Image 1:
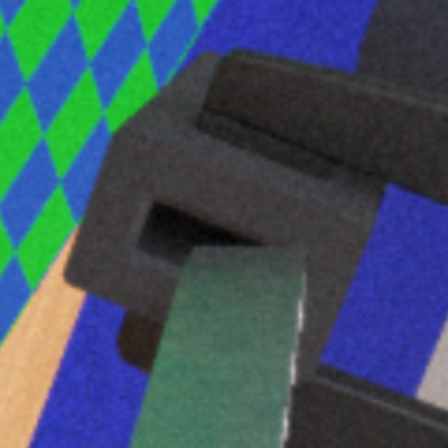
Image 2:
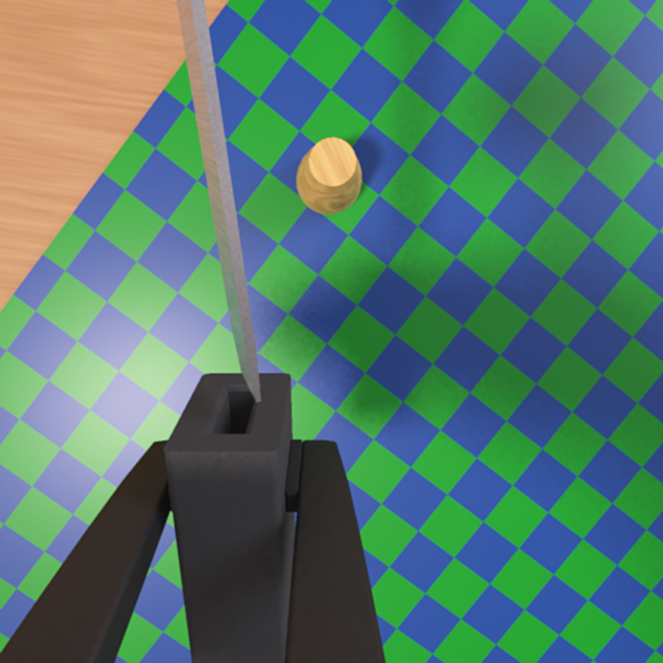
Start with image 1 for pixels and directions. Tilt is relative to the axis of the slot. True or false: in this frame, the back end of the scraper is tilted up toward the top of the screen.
False

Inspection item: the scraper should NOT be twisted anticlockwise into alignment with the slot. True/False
True

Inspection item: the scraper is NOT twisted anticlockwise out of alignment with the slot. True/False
False

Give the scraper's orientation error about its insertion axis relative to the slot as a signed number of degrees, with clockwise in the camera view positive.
-21°

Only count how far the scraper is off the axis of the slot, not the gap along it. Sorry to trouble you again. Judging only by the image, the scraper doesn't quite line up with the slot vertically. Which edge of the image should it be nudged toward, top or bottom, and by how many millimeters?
Bottom, 1.7 mm

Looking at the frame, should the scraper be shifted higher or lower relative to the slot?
Lower

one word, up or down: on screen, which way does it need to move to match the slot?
down

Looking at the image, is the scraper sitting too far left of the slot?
No

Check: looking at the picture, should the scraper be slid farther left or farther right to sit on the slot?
Farther left

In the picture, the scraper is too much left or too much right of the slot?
Too much right

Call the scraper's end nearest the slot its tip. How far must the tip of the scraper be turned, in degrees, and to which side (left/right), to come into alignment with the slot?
3 degrees, right
